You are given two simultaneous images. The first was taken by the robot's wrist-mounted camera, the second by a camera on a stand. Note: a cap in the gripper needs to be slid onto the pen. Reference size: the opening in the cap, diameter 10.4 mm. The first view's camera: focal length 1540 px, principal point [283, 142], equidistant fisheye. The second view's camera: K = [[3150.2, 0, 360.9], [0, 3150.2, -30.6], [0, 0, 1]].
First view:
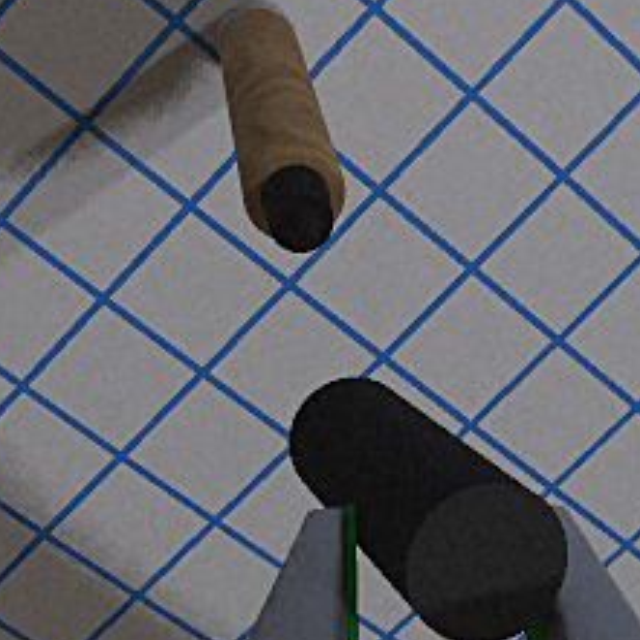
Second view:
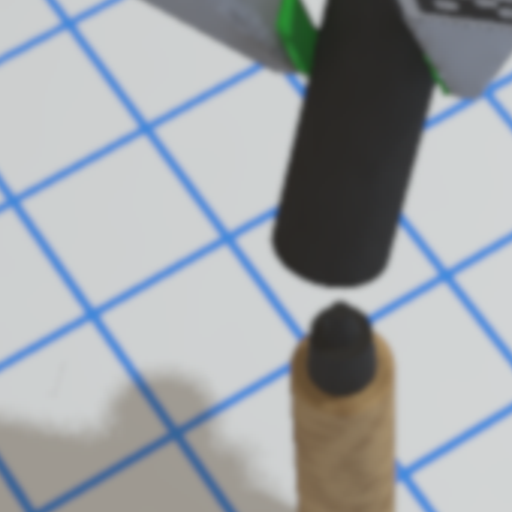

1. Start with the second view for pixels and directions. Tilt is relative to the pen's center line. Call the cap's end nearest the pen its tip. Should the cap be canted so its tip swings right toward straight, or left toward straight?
Right

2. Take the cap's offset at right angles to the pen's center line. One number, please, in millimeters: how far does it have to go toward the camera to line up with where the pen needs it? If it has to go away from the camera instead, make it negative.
-9.7 mm

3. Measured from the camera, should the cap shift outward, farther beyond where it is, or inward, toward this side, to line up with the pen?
Outward

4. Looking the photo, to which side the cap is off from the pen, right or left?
Left

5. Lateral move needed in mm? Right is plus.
1.0 mm

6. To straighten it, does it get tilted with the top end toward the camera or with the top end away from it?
Top toward

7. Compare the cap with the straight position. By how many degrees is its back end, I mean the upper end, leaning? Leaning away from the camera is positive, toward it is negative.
+15.5°

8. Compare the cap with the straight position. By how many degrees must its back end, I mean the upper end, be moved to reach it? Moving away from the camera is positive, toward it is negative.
-15.5°
